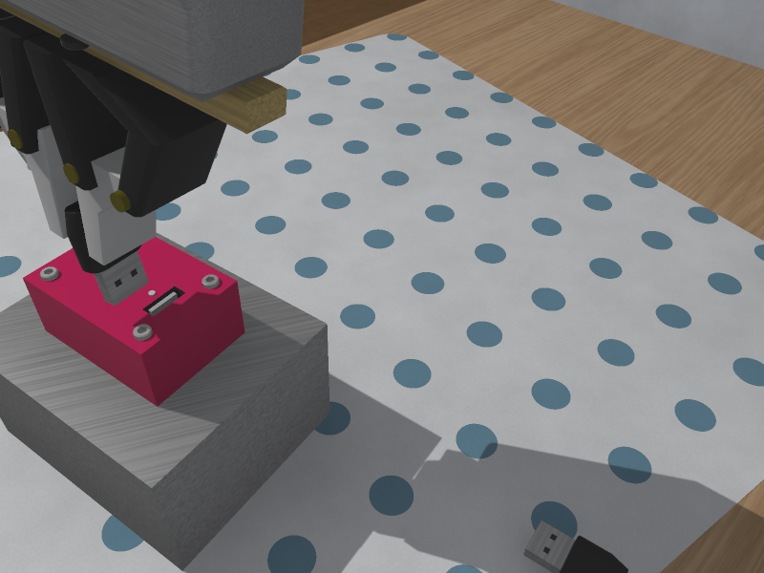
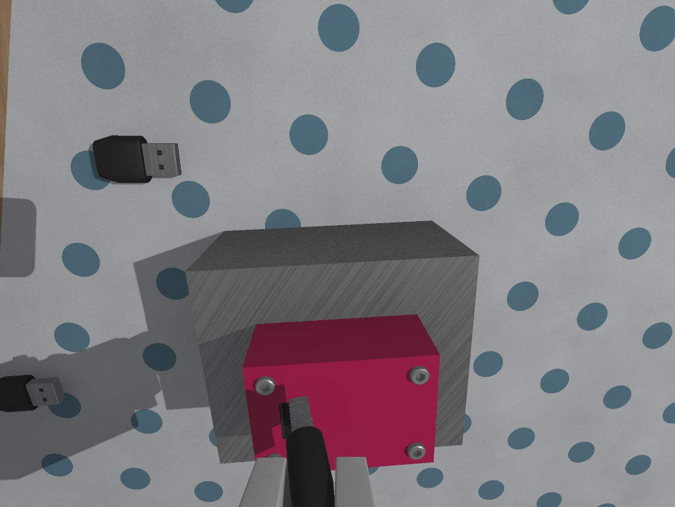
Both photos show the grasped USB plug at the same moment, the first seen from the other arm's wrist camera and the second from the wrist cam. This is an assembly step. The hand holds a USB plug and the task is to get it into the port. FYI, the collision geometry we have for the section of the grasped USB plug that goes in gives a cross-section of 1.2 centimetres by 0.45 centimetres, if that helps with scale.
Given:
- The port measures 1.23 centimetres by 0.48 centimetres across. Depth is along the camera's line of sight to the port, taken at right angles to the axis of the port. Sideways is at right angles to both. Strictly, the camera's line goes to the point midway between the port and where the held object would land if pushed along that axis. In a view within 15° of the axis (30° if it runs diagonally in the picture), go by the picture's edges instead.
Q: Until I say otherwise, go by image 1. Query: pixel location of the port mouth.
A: (164, 300)
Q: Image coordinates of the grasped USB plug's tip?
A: (127, 292)
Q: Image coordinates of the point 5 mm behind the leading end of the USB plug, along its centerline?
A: (121, 277)
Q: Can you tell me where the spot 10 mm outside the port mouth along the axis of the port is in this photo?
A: (157, 275)
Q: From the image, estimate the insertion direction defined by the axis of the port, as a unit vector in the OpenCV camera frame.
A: [-0.03, 0.73, 0.68]
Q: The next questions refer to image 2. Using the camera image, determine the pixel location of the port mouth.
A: (289, 421)
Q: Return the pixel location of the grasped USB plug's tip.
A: (299, 416)
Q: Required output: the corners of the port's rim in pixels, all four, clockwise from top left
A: (278, 403), (296, 402), (299, 438), (282, 439)
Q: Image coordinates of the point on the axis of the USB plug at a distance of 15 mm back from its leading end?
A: (307, 468)
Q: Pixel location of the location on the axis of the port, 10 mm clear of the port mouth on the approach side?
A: (286, 451)
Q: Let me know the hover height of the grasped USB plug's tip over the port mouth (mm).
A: 7.6 mm
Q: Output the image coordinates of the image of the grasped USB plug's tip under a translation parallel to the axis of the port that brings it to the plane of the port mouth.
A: (300, 395)
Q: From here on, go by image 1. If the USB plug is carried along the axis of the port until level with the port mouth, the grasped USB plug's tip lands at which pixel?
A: (133, 311)
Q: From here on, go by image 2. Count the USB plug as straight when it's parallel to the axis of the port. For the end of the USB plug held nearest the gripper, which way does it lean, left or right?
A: right
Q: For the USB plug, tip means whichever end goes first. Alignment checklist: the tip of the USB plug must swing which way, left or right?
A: right
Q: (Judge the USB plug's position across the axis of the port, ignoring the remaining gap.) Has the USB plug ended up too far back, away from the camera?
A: No
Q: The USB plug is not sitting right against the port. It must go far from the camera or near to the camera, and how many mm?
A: Far from the camera, by 8.6 mm.
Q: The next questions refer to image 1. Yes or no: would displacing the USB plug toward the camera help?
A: No
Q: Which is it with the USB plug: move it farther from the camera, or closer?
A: Move it farther from the camera, 1.1 mm.
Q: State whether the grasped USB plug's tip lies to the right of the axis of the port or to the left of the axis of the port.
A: Left
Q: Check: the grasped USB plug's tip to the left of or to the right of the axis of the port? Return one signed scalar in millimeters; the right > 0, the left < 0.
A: -8.9
